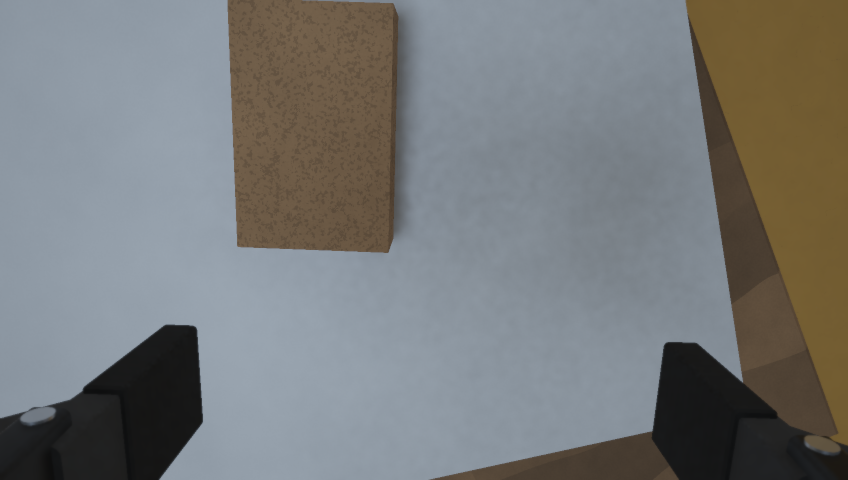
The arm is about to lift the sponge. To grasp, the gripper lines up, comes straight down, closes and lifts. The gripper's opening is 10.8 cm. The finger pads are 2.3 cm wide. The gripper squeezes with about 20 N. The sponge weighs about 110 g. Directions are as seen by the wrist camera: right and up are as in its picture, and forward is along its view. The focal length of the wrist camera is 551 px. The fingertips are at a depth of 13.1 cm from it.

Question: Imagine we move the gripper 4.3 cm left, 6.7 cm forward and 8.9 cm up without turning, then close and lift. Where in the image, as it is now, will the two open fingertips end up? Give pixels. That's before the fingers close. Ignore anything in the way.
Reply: [156, 82] and [455, 91]

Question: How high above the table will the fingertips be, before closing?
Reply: 2.8 cm

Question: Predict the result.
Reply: The fingers miss it, and close on air.

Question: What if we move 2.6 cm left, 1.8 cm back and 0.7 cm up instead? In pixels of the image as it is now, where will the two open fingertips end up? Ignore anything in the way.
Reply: [37, 361] and [565, 379]

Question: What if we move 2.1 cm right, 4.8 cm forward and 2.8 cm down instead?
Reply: [326, 424] and [659, 436]
